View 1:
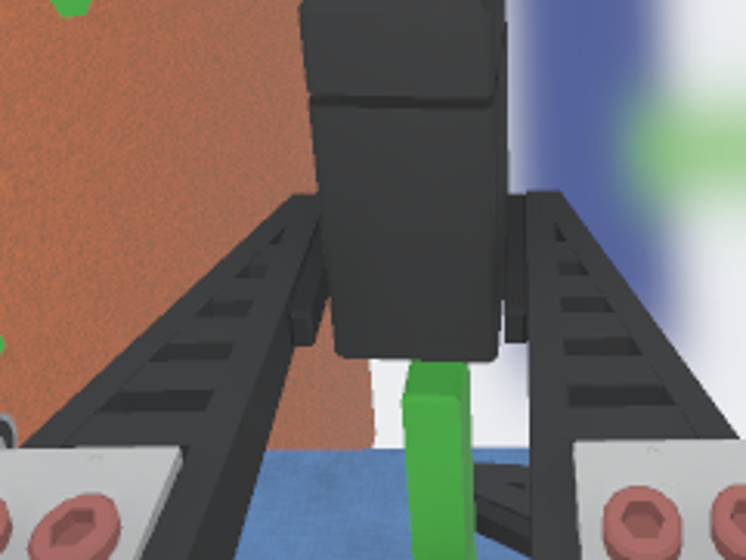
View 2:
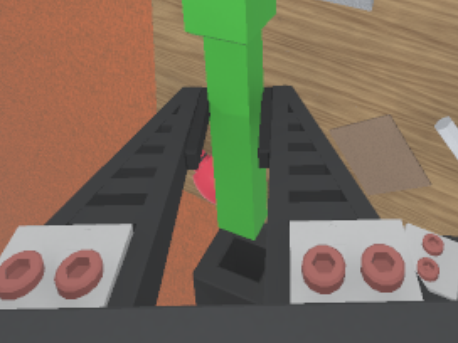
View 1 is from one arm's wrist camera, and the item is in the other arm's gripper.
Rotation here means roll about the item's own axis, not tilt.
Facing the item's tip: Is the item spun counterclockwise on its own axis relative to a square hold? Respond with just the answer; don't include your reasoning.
yes
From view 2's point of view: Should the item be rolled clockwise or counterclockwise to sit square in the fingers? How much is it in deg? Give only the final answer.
counterclockwise, 23°
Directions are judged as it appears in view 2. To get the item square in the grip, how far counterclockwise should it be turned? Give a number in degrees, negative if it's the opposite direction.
+23
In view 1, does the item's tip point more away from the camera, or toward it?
toward
